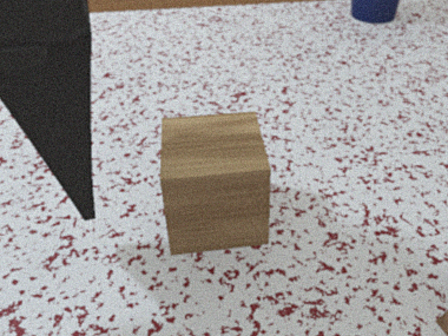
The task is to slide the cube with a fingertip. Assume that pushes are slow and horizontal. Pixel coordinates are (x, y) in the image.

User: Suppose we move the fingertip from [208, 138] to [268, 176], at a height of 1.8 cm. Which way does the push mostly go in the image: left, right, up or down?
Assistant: right

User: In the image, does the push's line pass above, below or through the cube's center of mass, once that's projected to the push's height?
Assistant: Above it

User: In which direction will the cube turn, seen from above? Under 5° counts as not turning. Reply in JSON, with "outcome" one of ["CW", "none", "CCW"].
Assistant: {"outcome": "CW"}
